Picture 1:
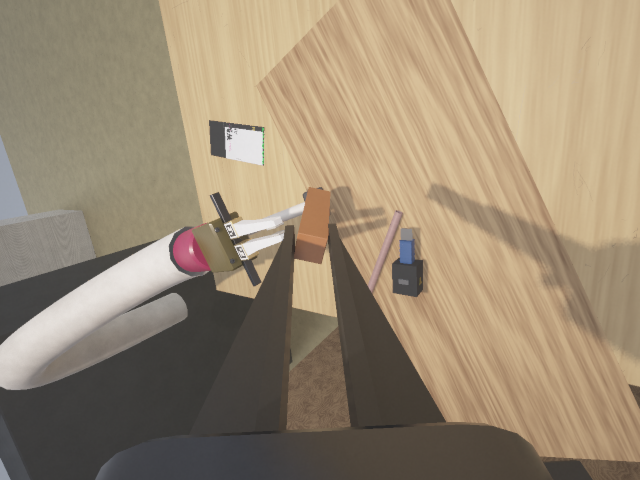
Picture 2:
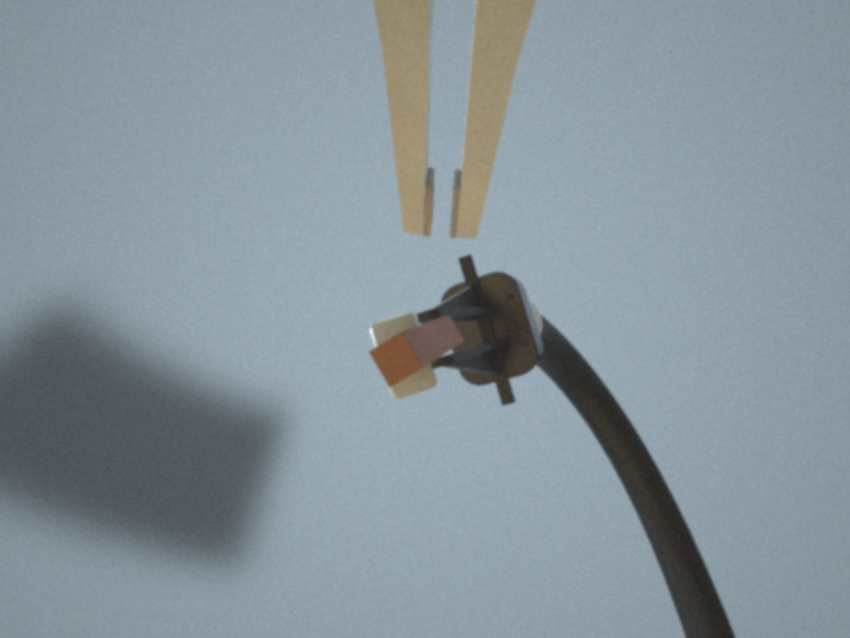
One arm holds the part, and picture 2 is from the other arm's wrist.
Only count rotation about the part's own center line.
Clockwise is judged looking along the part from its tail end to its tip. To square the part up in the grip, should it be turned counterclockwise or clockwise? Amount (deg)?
counterclockwise, 14 degrees
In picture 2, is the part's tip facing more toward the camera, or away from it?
toward
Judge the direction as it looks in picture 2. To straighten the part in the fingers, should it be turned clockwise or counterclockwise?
clockwise
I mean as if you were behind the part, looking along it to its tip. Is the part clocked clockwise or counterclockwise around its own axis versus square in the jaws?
clockwise
